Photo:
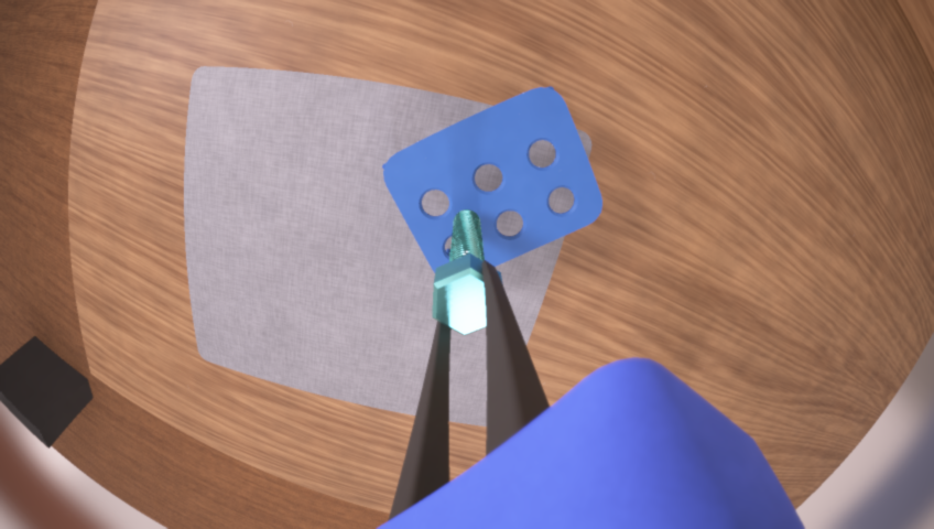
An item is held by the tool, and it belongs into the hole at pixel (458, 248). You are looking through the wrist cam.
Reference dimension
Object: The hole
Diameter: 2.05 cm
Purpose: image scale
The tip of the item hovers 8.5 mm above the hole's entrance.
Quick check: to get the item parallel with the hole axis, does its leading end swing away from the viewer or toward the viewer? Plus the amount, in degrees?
3 deg away
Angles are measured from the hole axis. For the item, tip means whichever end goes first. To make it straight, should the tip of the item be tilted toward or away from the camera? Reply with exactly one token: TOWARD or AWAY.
AWAY
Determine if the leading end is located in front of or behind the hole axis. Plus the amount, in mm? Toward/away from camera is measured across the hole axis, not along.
23.2 mm in front
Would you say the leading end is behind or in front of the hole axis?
in front
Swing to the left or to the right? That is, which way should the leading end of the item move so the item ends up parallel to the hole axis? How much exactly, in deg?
1 deg left
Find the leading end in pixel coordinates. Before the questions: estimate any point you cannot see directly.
[466, 221]
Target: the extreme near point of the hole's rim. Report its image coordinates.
[458, 235]
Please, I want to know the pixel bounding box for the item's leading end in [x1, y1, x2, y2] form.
[454, 210, 479, 233]
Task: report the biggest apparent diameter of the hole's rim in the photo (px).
27
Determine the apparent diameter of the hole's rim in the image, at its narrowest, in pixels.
25
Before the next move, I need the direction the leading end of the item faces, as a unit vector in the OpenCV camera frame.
[0.00, -0.43, 0.90]
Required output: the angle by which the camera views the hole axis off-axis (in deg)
20
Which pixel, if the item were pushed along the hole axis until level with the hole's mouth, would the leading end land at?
[466, 218]
